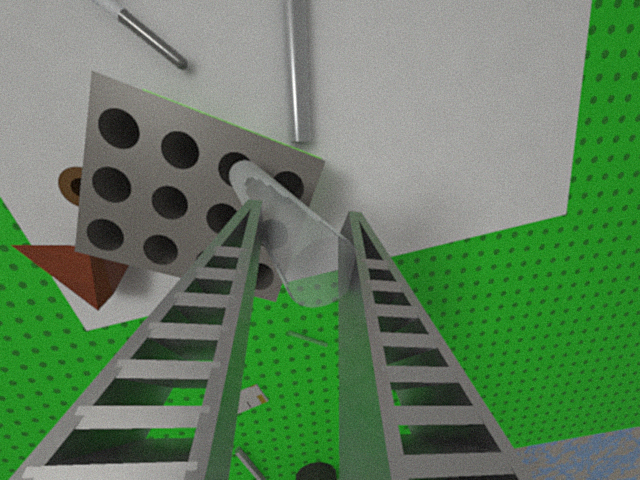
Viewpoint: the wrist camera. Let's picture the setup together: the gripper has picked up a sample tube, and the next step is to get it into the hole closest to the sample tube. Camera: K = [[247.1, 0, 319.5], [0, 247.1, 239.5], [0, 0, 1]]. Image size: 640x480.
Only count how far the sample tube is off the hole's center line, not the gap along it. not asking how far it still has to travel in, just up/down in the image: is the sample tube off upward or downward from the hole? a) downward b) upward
a
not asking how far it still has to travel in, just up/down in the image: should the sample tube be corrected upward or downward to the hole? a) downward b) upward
b
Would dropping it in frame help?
No
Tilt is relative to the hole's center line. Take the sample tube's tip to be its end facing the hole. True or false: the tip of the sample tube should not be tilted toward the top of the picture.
True
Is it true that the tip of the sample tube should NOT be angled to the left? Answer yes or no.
yes
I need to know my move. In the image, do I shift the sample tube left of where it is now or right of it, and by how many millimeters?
Left of it, 7 mm
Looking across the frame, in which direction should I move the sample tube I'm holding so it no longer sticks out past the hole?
To the left.
